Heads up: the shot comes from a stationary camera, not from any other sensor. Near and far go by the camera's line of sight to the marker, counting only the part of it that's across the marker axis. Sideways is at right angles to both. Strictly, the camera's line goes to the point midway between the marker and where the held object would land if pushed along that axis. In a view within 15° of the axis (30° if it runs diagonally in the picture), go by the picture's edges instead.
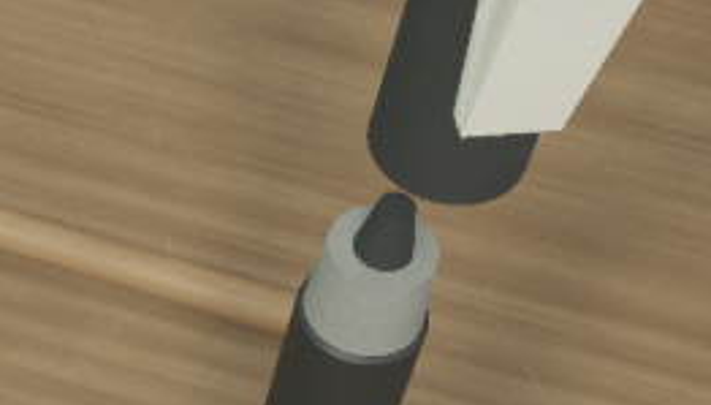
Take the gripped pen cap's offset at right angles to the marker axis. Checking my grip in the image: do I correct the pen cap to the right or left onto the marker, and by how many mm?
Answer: Left, 3.0 mm
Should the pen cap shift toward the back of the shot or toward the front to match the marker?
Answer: Toward the front
